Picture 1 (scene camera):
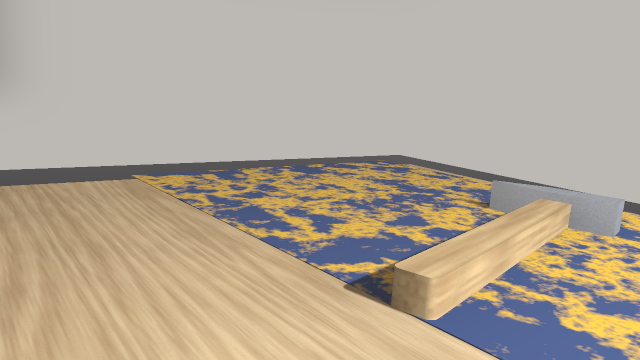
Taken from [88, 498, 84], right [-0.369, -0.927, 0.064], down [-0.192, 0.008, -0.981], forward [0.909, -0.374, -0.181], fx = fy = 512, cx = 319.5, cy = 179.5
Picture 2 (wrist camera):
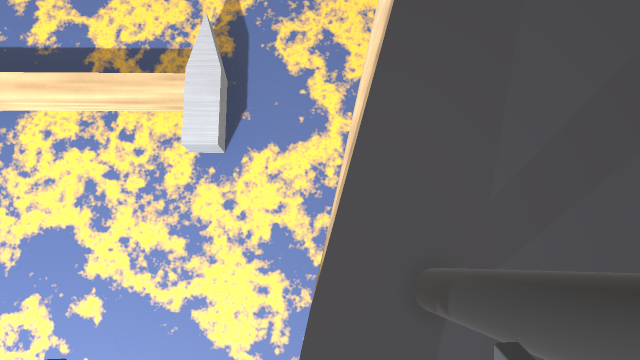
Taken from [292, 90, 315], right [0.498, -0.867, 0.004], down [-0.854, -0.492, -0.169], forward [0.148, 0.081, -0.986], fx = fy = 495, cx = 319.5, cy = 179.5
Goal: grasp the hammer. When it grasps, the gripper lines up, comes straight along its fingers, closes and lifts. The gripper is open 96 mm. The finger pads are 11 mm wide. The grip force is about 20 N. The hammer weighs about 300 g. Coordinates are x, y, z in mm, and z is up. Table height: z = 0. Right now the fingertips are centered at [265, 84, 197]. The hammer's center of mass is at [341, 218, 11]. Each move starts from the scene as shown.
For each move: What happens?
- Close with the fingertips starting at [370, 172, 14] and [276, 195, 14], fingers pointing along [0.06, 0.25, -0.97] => It slips out as the fingers close.
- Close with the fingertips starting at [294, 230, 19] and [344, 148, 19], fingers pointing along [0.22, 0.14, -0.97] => It's held firmly, and lifts cleanly.
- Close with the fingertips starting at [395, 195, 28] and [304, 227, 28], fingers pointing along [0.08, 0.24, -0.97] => The fingers miss it, and close on air.
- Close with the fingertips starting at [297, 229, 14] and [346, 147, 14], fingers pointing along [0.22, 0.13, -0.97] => It's held firmly, and lifts cleanly.
